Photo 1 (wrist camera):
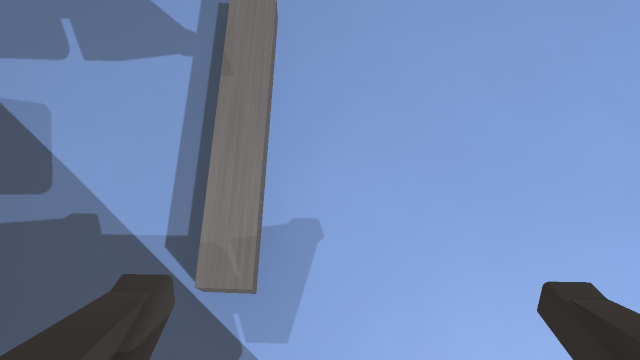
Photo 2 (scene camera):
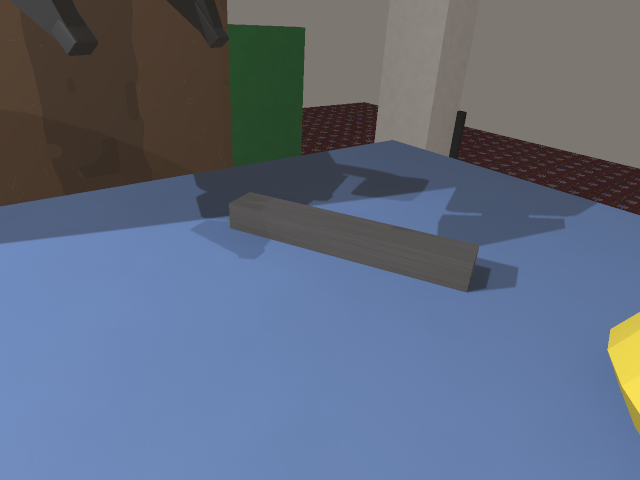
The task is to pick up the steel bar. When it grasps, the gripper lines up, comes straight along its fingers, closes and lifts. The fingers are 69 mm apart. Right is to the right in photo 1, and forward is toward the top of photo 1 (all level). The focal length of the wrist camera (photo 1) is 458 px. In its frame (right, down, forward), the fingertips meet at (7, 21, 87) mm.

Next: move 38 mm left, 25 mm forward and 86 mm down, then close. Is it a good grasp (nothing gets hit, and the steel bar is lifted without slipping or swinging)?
Yes.
